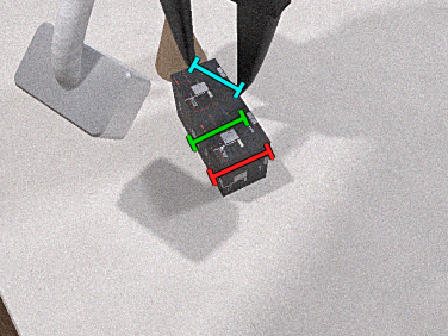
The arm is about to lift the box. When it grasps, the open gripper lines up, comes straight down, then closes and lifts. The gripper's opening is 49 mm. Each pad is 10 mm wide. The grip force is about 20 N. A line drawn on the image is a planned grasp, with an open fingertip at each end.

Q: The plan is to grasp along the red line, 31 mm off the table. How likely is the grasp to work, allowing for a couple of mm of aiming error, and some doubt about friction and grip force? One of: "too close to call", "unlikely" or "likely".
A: likely
